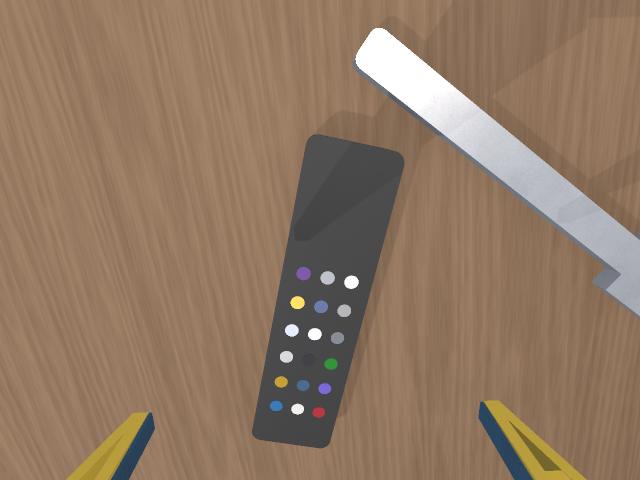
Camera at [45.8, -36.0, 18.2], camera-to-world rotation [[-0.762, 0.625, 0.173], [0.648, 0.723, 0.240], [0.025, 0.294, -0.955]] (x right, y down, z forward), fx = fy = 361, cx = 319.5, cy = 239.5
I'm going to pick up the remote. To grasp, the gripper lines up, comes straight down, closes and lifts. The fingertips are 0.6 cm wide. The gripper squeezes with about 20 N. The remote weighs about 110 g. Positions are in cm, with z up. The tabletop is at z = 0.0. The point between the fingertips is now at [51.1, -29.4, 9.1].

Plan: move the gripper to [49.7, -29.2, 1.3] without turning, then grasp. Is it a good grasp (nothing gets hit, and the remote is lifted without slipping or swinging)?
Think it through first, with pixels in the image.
Open fingertips: [239, 289] and [436, 284]
Their height above the table: 1.3 cm
Way in: clear.
The fingers overlap it by 0.6 cm from their tips.
Width at the pads: 4.7 cm
Once gripped, the pads press on it about 15° from head-on.
Weight: about 110 g
Center of mass: [319, 305], 1.2 cm horizontally from the middle of where it's gripped
The pads can hold that.
Answer: Yes.

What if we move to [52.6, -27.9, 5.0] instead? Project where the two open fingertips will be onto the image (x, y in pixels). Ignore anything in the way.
[196, 387] and [428, 379]
